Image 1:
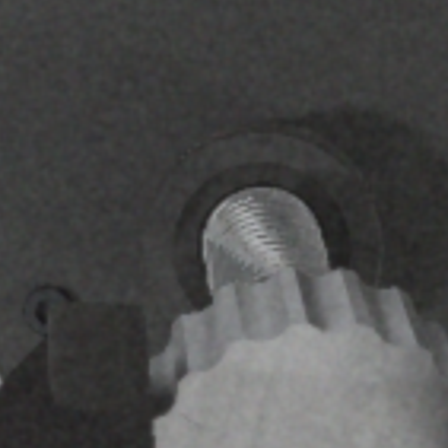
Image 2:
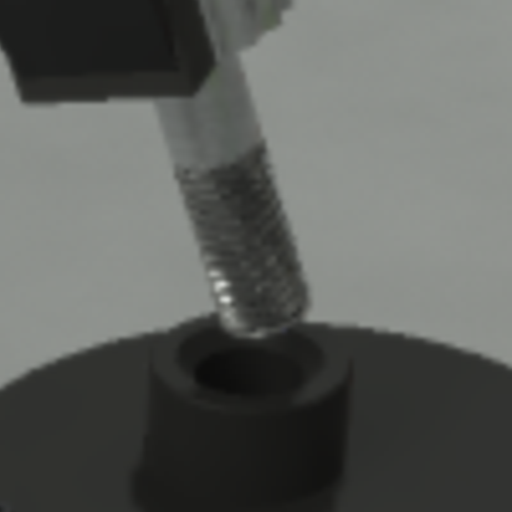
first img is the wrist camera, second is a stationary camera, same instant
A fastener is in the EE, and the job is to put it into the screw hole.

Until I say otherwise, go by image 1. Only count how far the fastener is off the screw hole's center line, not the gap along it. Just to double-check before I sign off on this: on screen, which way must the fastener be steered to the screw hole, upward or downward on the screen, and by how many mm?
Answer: Downward, 1.6 mm

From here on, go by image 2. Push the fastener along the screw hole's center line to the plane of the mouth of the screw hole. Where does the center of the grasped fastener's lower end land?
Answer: [265, 361]

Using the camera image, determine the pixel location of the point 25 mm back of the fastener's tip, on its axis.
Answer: [205, 108]

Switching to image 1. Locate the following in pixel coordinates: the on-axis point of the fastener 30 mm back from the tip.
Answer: [295, 393]

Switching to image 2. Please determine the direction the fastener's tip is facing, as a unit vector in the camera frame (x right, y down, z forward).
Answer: [0.20, 0.86, 0.46]

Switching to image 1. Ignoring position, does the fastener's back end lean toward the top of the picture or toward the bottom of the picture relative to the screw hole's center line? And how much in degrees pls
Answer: down, 16°

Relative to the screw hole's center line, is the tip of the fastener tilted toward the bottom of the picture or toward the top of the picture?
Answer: up

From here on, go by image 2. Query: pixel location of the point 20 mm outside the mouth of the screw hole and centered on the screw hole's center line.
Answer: [258, 188]

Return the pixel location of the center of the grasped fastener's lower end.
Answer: [267, 314]

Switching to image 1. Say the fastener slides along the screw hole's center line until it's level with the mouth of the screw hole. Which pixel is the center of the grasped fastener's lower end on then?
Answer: [262, 231]

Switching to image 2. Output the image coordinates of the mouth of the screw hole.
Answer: [250, 358]

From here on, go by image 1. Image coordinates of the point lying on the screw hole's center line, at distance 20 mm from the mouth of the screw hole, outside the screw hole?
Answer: [254, 278]

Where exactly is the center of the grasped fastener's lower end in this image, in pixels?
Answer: [261, 238]

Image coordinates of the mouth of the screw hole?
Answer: [261, 250]
